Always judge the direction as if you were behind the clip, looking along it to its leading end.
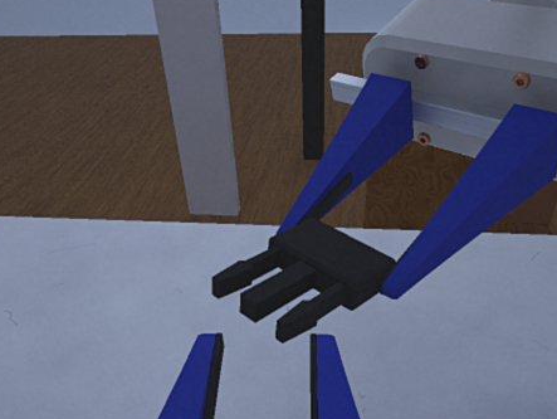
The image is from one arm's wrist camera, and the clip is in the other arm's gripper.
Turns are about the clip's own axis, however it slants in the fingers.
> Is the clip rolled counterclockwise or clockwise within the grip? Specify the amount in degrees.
4.0 degrees counterclockwise

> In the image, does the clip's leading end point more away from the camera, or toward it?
Toward

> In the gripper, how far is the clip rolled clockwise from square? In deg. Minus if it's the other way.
-4.0
